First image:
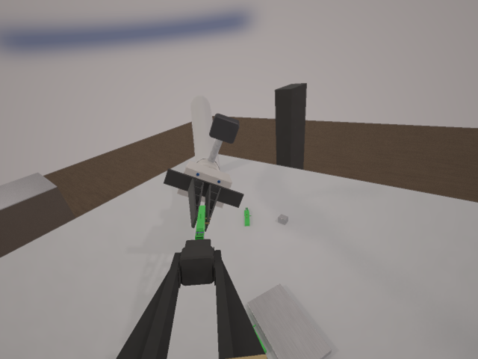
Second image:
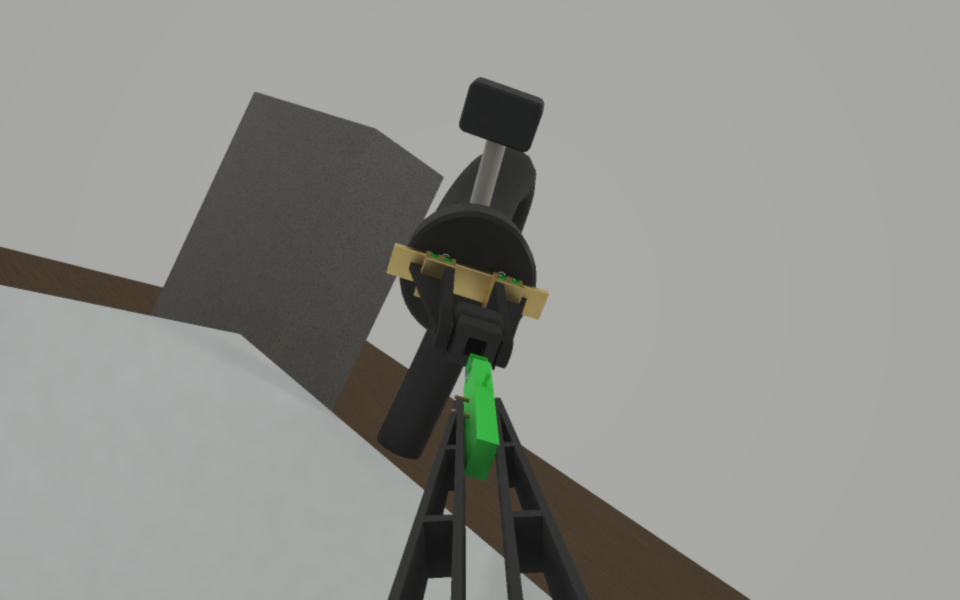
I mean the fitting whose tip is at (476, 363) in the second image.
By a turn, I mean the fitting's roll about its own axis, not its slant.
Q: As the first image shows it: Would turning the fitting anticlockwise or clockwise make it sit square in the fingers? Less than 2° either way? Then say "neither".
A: Clockwise

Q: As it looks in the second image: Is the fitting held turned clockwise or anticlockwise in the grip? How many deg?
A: 21° clockwise

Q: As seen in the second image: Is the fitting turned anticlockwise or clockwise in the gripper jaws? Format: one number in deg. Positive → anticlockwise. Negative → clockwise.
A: -21

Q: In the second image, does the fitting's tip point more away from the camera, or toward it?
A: Away
